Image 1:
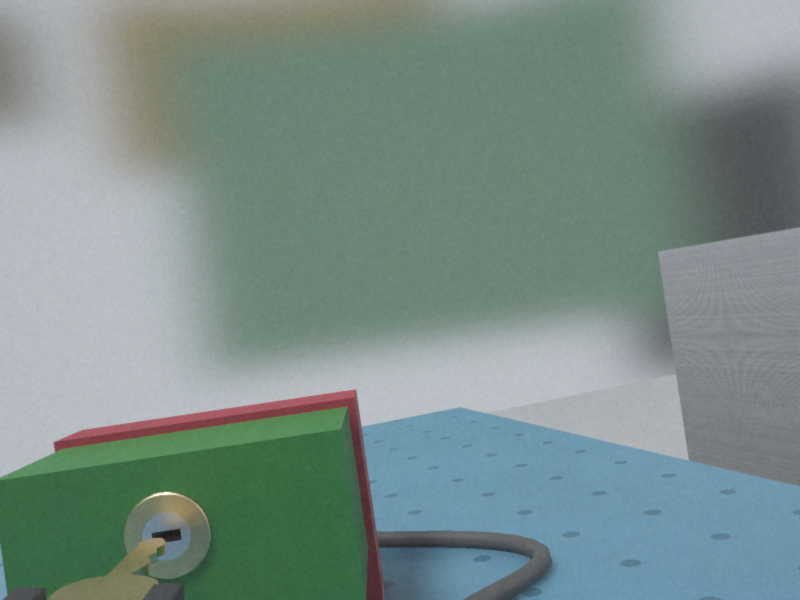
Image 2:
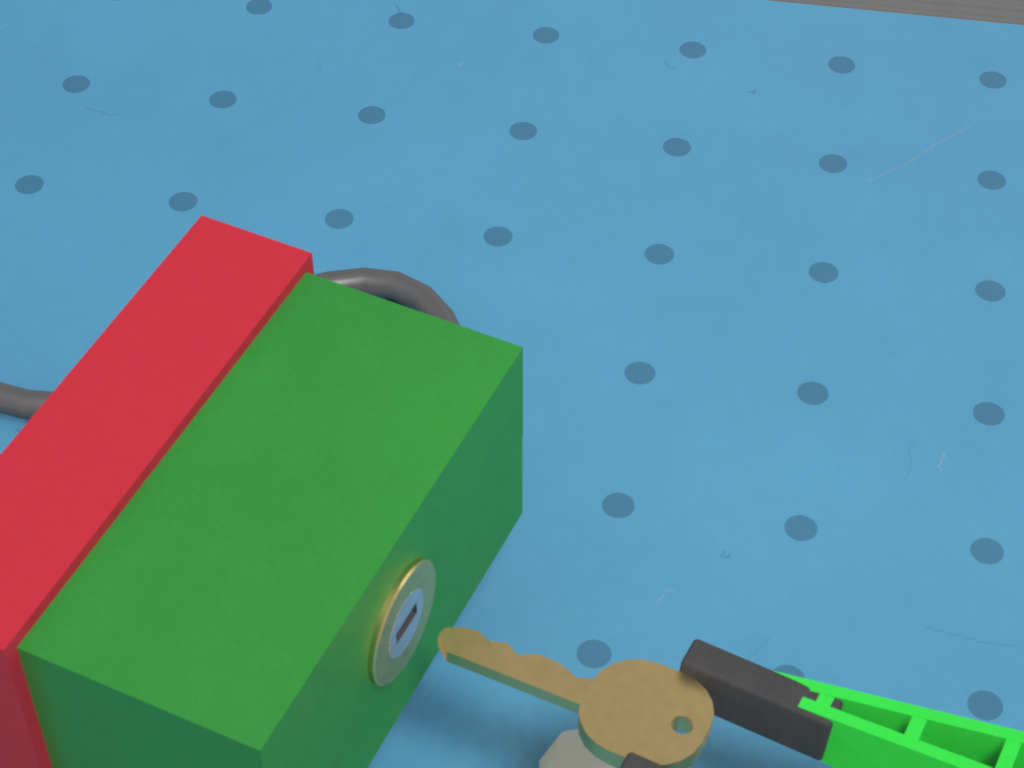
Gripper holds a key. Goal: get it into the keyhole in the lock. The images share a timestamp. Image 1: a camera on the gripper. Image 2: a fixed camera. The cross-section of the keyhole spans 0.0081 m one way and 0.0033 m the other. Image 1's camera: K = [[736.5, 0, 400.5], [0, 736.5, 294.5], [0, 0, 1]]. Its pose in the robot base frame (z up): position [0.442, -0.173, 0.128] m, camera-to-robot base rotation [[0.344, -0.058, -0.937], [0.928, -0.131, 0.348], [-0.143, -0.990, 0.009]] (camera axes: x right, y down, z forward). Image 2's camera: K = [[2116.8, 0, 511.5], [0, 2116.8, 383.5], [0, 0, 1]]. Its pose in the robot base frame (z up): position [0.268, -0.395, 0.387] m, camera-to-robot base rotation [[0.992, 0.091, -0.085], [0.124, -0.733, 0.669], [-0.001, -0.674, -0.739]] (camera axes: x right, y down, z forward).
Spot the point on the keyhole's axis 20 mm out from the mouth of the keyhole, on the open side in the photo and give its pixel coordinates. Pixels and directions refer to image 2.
(505, 662)

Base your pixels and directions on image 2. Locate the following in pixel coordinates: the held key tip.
(440, 636)

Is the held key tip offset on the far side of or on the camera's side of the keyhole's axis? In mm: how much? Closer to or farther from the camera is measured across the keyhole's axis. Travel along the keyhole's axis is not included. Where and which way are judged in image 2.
0.6 mm to the camera's side

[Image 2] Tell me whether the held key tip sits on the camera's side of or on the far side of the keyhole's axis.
Camera's side

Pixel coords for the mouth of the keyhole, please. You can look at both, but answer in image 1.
(166, 536)

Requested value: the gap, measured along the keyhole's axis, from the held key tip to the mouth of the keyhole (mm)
7.2

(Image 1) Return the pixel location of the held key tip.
(157, 542)

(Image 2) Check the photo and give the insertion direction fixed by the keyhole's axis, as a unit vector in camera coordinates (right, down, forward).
[-0.90, -0.32, 0.29]

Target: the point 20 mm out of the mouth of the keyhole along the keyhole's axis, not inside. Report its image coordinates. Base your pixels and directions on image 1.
(144, 561)

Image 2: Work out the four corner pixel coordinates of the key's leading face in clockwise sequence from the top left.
(443, 627), (443, 637), (437, 645), (438, 636)

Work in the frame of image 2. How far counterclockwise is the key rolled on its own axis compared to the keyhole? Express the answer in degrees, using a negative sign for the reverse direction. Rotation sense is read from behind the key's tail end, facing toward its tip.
-7.1

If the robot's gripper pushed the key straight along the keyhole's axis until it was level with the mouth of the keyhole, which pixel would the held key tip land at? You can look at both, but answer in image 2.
(405, 622)

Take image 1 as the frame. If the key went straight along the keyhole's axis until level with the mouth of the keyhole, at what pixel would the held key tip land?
(165, 534)

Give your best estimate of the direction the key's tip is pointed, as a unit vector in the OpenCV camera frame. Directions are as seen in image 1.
[-0.03, 0.01, 1.00]

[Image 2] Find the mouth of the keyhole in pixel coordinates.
(406, 623)

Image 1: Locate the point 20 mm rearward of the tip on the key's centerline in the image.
(133, 569)
